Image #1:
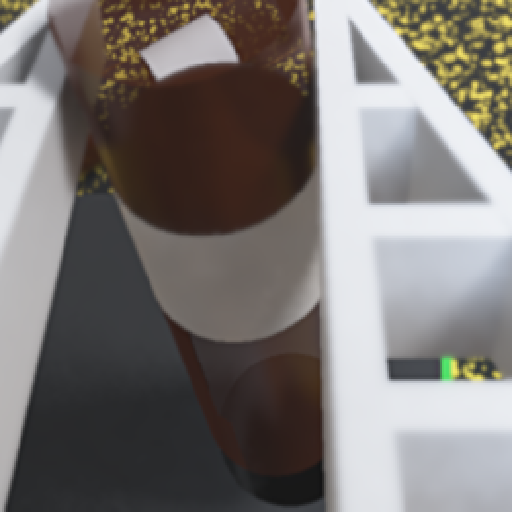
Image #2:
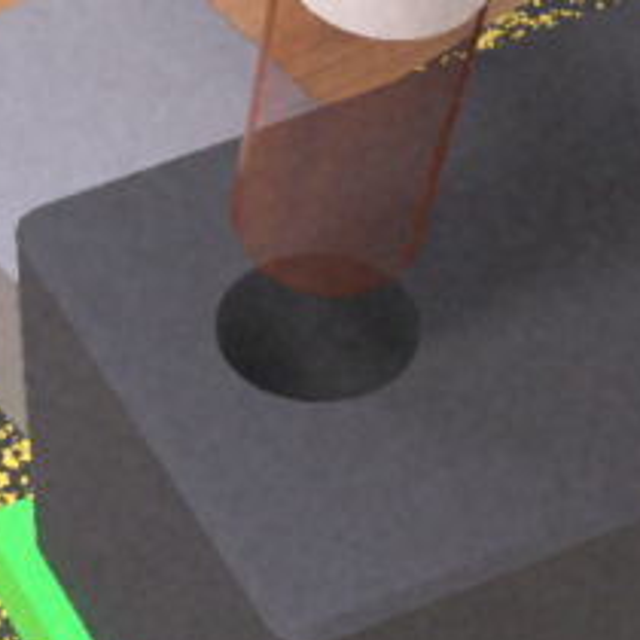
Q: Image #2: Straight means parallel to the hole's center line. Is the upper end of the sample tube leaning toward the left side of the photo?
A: No
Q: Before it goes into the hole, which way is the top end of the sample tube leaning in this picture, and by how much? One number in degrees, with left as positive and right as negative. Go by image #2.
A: -6°
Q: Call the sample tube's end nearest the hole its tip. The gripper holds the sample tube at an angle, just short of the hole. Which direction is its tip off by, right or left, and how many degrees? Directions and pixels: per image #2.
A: Left, 6 degrees
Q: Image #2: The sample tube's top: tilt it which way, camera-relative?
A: Away from the camera.
